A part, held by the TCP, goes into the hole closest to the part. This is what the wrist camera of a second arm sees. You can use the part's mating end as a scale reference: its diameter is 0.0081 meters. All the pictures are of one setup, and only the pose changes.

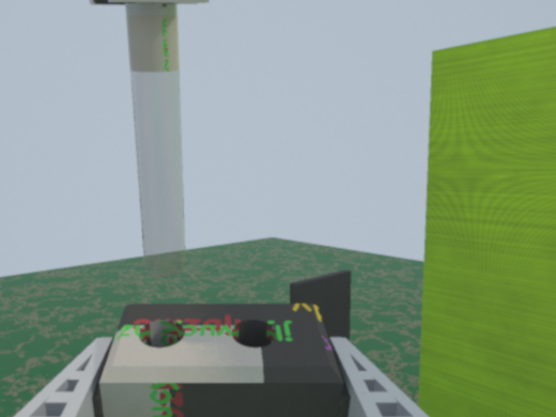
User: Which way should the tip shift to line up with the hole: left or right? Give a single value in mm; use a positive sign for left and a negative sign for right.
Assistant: 1

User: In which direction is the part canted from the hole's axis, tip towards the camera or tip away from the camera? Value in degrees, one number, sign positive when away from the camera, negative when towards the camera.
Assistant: -0.2
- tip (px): (165, 267)

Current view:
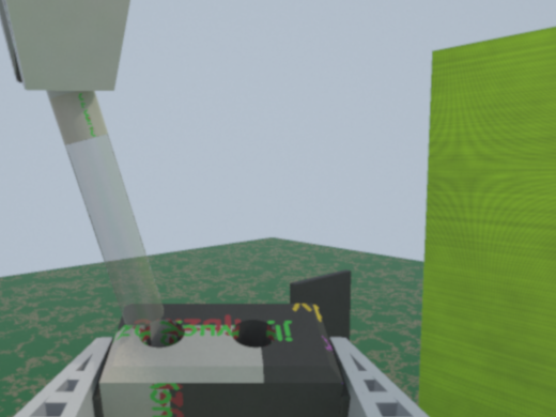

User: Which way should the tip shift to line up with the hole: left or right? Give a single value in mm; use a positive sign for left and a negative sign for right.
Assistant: -3

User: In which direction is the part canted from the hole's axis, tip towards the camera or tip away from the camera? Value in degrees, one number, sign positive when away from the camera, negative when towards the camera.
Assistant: -11.7
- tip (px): (145, 319)

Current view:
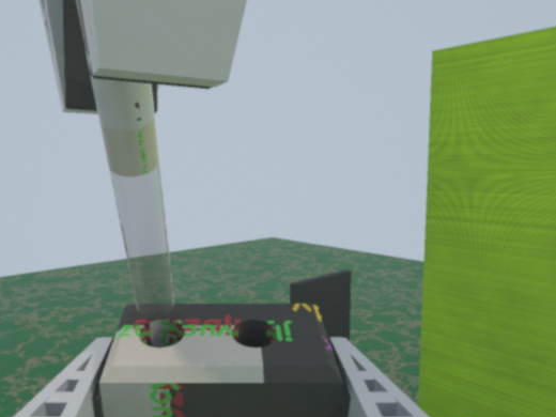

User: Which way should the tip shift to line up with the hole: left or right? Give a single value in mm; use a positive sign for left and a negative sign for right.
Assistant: -1

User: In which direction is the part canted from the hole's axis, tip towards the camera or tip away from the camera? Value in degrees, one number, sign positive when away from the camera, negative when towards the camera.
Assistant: 18.9
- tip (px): (155, 305)

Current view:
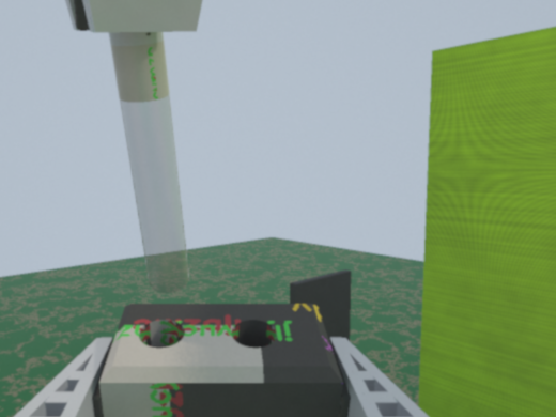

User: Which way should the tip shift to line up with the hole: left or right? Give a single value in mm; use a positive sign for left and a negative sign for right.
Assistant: 2

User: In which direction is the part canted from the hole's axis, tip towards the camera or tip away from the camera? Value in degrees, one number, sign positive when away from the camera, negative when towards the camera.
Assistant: 5.2
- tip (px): (169, 282)

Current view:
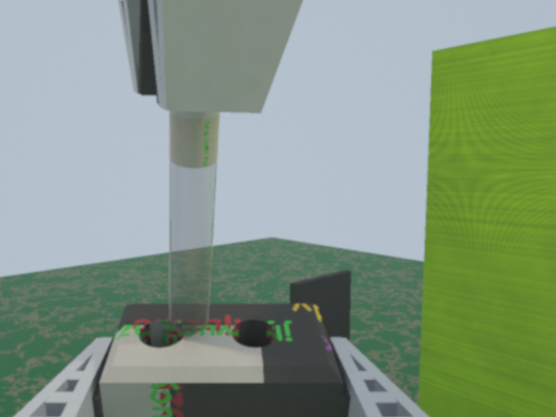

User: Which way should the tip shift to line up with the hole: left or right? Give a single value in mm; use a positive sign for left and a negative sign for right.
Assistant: 6

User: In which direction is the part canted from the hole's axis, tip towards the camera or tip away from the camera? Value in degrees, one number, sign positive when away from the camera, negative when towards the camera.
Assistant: 8.5
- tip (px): (189, 321)
